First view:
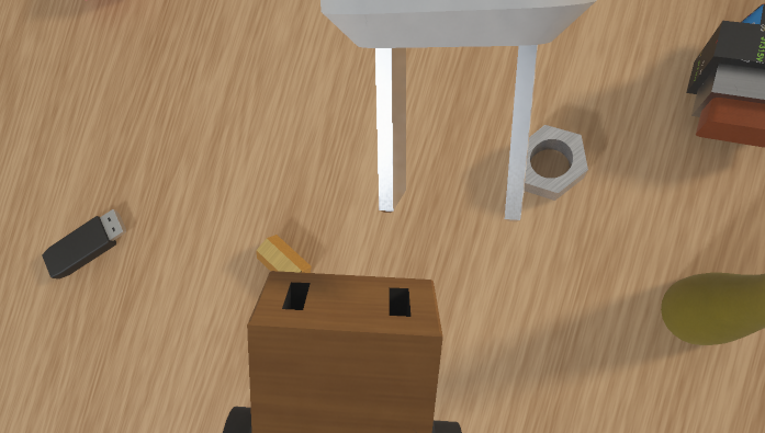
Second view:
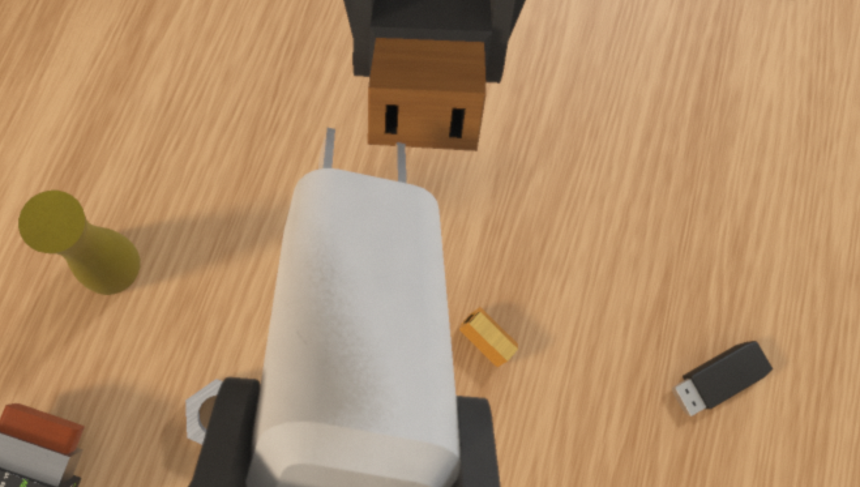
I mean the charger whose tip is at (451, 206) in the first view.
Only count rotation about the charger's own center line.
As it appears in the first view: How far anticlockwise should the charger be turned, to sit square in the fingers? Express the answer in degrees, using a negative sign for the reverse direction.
13
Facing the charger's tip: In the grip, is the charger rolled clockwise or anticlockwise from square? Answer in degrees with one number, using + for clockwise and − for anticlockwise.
-13
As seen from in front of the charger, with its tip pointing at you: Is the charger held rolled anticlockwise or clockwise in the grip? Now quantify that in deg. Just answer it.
anticlockwise, 13°
